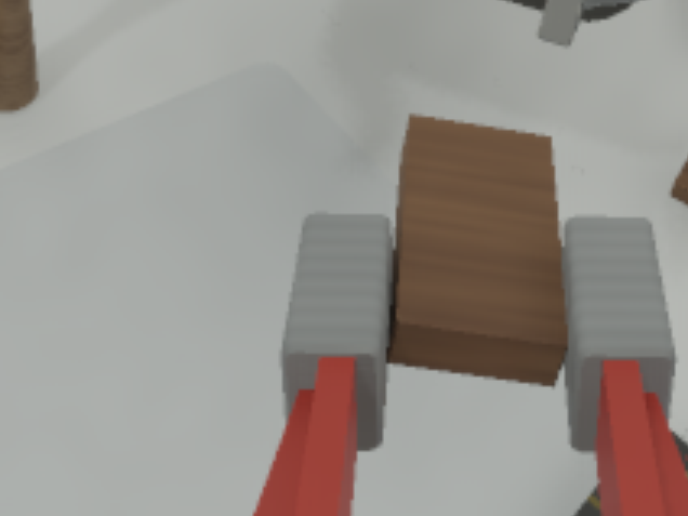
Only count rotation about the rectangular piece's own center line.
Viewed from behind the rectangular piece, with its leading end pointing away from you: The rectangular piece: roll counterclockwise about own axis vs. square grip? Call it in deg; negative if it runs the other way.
-10.5
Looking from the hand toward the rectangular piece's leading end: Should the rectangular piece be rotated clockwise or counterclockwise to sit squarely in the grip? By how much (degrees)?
Counterclockwise, 10.5 degrees
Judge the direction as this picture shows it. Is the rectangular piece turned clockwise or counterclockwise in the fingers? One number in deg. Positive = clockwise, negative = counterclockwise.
10.5
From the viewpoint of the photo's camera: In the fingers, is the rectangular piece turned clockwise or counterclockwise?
Clockwise
